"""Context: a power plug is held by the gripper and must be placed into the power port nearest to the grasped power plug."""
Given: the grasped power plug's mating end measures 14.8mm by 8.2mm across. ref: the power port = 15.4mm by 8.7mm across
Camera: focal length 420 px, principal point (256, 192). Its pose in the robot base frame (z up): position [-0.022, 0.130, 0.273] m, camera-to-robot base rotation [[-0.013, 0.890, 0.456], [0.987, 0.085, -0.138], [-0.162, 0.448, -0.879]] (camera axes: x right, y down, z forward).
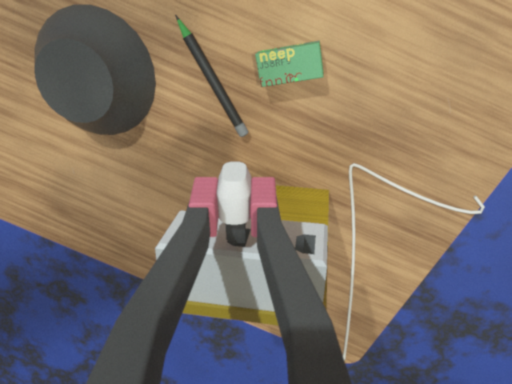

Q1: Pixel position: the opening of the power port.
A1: (238, 236)
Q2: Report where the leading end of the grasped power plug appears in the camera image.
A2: (236, 232)
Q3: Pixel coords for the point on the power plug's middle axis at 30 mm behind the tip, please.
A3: (234, 174)
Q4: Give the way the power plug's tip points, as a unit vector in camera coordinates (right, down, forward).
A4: [0.00, 0.82, 0.57]
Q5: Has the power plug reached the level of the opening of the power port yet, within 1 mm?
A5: No
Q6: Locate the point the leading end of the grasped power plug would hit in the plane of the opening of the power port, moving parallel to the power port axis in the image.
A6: (236, 243)
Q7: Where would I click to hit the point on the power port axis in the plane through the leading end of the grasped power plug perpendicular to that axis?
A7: (238, 226)
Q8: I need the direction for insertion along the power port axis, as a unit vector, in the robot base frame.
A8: [1.00, 0.00, 0.00]
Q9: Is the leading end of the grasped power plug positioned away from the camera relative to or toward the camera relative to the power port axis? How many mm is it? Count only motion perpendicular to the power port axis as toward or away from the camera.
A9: Toward, 5 mm
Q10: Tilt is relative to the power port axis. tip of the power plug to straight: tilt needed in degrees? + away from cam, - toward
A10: -7°
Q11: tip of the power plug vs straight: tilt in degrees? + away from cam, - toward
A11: +7°
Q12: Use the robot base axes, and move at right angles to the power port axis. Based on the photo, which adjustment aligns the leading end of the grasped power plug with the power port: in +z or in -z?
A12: -z
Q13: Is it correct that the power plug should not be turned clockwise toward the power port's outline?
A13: No
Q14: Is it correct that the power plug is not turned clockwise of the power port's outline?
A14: Yes
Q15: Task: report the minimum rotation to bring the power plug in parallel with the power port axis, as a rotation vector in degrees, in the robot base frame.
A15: [0, -8, 0]
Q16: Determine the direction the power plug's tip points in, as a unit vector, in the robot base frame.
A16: [0.99, -0.01, -0.13]
